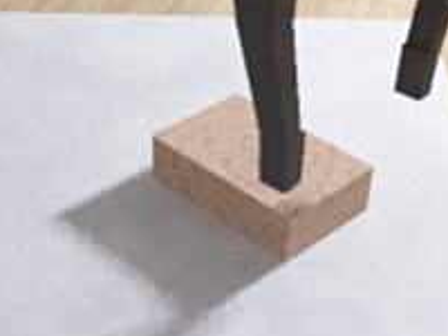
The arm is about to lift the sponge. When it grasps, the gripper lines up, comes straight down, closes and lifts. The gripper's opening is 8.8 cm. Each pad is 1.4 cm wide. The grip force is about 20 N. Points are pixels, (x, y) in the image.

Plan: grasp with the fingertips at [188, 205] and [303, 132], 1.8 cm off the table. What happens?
It's held firmly, and lifts cleanly.
